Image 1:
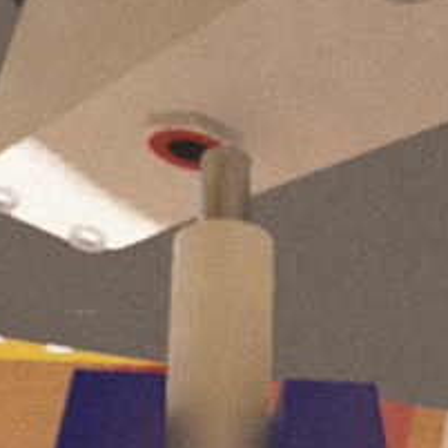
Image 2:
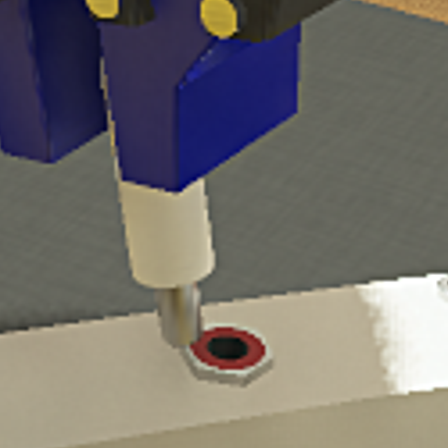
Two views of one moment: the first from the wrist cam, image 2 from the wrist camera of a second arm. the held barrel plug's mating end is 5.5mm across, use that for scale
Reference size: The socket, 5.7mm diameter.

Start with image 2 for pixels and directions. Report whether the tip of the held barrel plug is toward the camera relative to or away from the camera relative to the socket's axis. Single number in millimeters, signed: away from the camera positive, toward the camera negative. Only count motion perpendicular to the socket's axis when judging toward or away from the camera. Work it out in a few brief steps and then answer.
Image 2: leading end at (183, 339), socket at (227, 348)
Image 1: leading end at (226, 153), socket at (190, 150)
Let g be the gap along the axis, d the offset away from image 2's camera, and s the offset to the right in image 2
s ≈ -5.9 mm
In image 2 it looks 0.6 mm out along the axis: 0.82 g + 0.57 d + 0.01 s = 0.6
In image 1 it looks 3.9 mm across the axis (right is positive): 0.63 d - 0.78 s = 3.9
Solving: g = 1.6 mm, d = -1.1 mm
Final answer: -1.1
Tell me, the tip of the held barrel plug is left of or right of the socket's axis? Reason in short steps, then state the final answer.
Leading end at (183, 339), socket at (227, 348)
Gap along the axis ≈ 1.5 mm
Pushed straight in, it lands at (182, 348)
Its miss has a component of 44.9 px left
Scale that way ≈ 7.64 px/mm
Offset = 44.9 / 7.64 = 5.9 mm
Final answer: Left
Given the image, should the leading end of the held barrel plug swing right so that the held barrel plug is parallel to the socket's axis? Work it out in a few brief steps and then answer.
Leading end at (183, 339)
20 mm back along its center line: (164, 204)
If it were straight, that would be at (194, 207)
The difference has a component of 30.8 px left
At about 8.12 px/mm, that's 30.8 / 8.12 = 3.8 mm
Its tail end leans asin(3.8 / 20) = 11° that way, so its leading end points right
Final answer: No
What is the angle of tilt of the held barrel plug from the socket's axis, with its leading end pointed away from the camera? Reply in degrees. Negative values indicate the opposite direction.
-2
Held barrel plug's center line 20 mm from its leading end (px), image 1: (221, 321)
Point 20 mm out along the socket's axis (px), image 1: (150, 312)
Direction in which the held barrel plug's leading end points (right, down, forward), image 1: [0.04, -0.94, 0.34]
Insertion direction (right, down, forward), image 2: [-0.10, 0.75, 0.66]
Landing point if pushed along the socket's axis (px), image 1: (229, 141)
